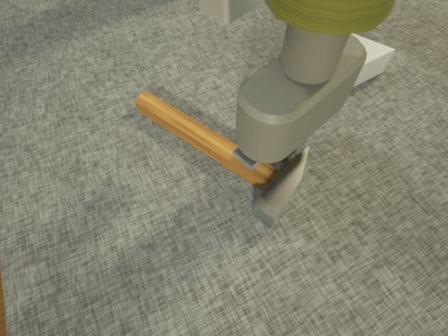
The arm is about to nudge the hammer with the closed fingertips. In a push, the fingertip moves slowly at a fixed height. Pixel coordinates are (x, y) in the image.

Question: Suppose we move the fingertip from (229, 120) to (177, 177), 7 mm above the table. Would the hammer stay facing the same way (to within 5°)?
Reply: No.
